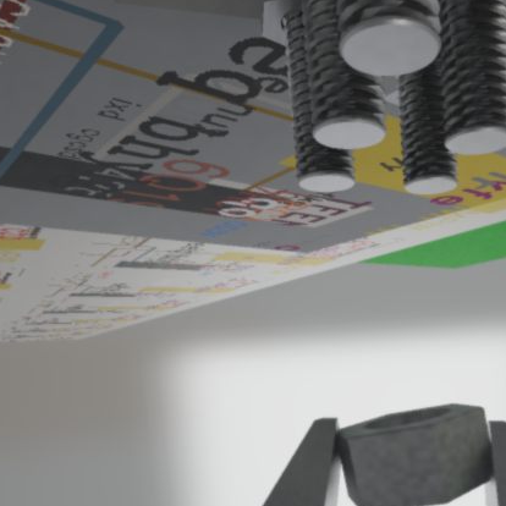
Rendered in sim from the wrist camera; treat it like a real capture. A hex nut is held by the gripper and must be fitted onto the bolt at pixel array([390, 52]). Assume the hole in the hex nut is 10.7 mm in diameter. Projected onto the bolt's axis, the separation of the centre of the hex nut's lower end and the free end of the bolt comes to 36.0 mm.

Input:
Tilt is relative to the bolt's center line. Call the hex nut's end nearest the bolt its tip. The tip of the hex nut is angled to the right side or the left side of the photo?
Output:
It is angled to the left side.
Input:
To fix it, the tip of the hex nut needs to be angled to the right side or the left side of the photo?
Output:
It needs to be angled to the right side.
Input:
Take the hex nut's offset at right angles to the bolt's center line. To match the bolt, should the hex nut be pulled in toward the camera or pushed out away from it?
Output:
Pulled in
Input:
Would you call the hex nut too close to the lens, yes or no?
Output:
No
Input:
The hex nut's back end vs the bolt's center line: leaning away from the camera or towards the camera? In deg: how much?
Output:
0 degrees
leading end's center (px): [406, 418]
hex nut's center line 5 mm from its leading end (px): [414, 459]
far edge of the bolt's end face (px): [391, 77]
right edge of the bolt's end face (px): [441, 49]
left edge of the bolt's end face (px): [340, 54]
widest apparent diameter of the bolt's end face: 102 px
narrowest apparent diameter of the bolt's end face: 54 px
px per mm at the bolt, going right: 10.6
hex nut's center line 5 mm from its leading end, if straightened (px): [409, 459]
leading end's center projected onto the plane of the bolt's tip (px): [385, 96]
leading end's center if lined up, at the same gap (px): [414, 428]
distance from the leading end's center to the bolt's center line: 9 mm
